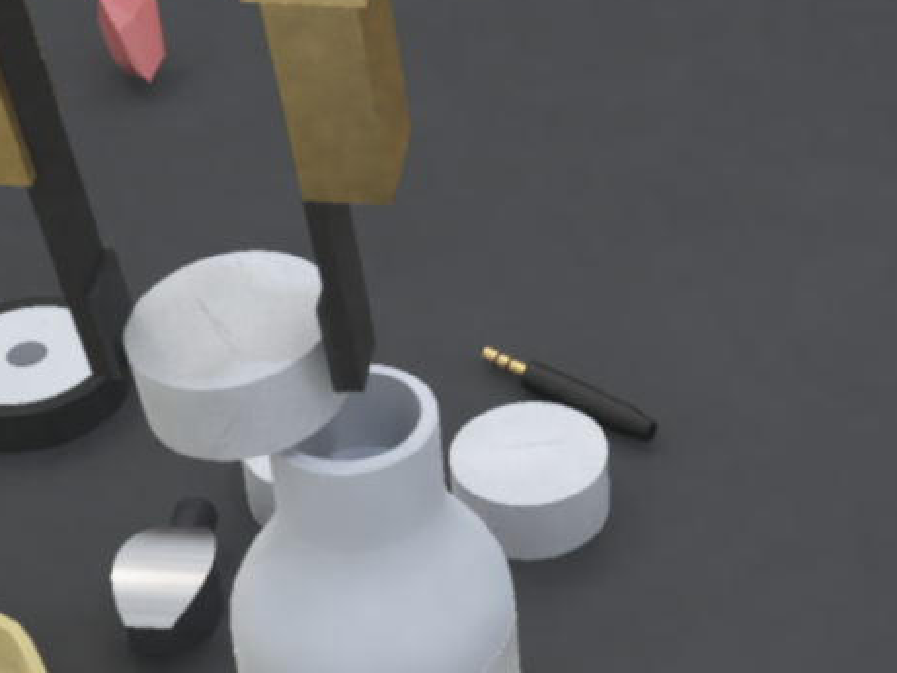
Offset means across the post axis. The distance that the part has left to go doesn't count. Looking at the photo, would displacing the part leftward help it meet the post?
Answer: No
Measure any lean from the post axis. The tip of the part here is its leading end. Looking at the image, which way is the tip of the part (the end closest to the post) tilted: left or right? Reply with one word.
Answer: right
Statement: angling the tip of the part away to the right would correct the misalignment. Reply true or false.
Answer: false
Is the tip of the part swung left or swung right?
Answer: It's swung right.
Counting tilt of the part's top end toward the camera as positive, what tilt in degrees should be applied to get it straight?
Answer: -2°
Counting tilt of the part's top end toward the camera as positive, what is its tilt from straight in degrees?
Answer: 2°
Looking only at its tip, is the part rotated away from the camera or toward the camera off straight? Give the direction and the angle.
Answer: Away from the camera, 2°
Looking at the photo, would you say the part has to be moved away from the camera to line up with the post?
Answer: No
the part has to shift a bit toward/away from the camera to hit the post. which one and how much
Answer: toward, 5.9 mm
